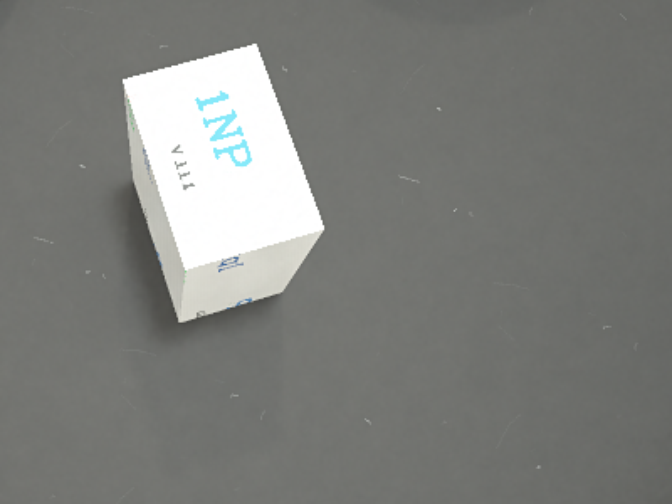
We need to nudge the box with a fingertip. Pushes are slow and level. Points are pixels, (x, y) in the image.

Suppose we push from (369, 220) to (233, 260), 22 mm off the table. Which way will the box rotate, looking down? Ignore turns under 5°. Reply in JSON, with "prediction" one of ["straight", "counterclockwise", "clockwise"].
{"prediction": "clockwise"}
